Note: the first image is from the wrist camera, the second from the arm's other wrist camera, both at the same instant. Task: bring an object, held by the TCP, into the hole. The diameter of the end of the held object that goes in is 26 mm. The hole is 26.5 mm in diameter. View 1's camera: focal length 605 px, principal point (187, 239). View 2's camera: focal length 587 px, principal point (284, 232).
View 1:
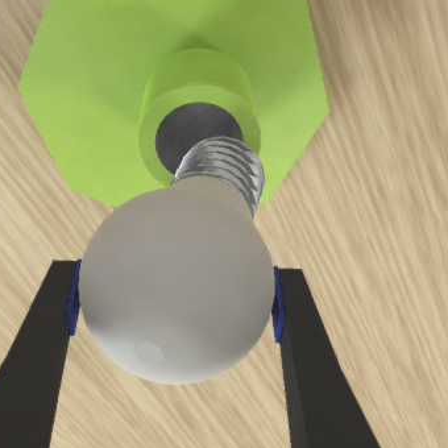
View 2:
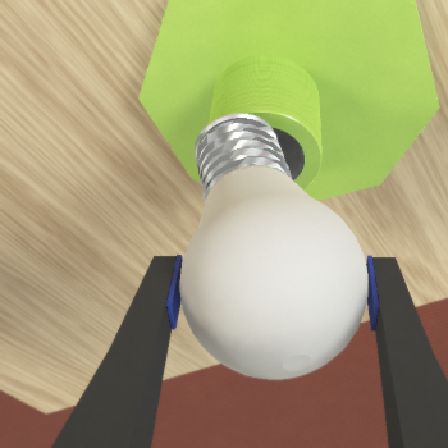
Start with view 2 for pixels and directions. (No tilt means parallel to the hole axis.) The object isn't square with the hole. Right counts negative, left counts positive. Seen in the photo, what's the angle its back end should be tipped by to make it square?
13.6°

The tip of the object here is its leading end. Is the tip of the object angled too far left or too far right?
Too far left

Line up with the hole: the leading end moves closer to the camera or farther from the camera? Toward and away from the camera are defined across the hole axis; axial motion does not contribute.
Farther

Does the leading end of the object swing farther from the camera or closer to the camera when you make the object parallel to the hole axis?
Closer

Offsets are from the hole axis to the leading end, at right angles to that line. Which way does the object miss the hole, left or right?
left
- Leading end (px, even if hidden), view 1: (223, 173)
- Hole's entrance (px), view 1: (199, 143)
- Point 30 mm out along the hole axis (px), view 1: (199, 195)
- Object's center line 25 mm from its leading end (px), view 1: (205, 216)
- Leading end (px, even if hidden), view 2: (235, 146)
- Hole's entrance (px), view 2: (263, 159)
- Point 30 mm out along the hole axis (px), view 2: (259, 229)
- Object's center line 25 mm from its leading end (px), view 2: (251, 201)
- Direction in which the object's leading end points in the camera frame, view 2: [-0.23, -0.71, 0.67]
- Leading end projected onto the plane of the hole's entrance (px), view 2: (236, 139)
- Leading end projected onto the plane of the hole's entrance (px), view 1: (223, 168)
